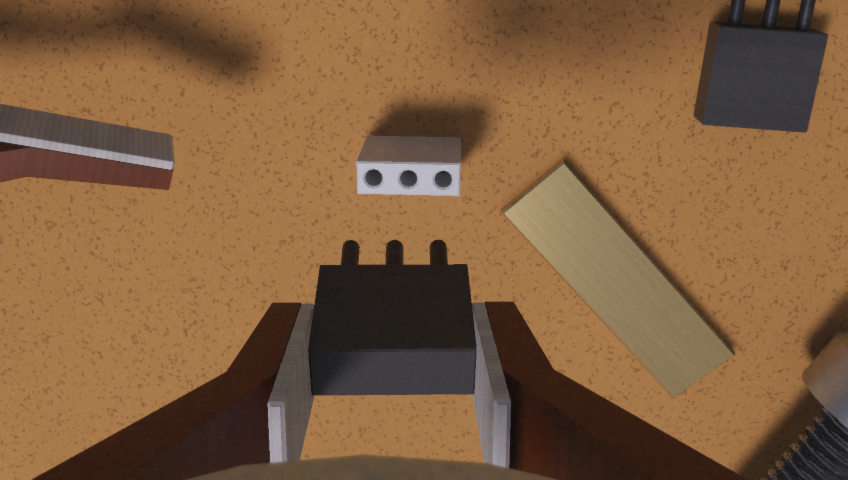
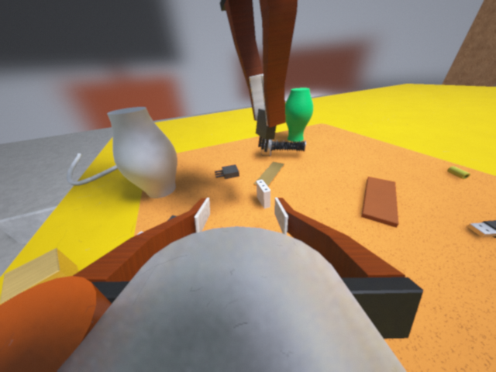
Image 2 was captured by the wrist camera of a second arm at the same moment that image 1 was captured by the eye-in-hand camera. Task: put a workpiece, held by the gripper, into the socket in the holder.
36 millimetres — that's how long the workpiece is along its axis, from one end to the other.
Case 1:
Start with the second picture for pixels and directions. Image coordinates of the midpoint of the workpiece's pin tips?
(262, 149)

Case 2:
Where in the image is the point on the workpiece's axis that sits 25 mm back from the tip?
(266, 122)

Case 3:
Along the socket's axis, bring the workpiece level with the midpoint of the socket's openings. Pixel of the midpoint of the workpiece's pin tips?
(263, 185)

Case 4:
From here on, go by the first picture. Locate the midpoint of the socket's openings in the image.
(408, 179)

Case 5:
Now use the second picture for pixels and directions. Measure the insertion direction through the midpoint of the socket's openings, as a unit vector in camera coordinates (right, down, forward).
[0.07, 0.82, 0.57]

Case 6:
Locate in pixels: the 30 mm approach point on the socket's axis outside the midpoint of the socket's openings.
(262, 161)

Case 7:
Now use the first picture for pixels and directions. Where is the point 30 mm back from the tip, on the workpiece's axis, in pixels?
(393, 349)

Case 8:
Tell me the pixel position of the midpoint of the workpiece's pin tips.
(394, 247)

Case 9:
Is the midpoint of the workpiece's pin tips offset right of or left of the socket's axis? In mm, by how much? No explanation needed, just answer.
0 mm

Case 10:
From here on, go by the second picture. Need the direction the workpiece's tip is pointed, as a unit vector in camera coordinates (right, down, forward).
[-0.10, 0.88, 0.46]

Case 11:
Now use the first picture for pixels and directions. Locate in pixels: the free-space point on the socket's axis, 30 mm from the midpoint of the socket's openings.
(399, 222)

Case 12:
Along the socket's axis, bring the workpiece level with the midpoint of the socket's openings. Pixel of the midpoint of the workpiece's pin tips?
(408, 178)

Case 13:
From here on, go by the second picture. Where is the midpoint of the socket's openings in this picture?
(263, 185)

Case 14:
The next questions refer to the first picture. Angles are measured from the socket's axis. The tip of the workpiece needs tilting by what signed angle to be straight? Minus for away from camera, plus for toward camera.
-11°

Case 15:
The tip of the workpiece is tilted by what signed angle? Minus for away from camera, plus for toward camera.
+11°
